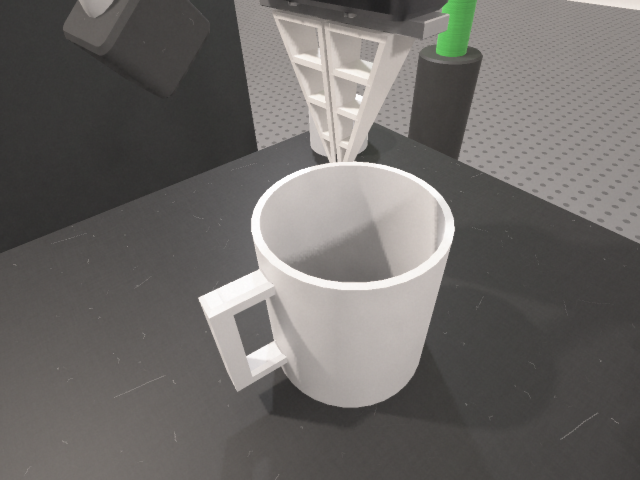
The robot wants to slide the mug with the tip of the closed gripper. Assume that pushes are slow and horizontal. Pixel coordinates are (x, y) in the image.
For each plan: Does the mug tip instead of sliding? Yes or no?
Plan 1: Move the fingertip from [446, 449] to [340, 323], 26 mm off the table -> No
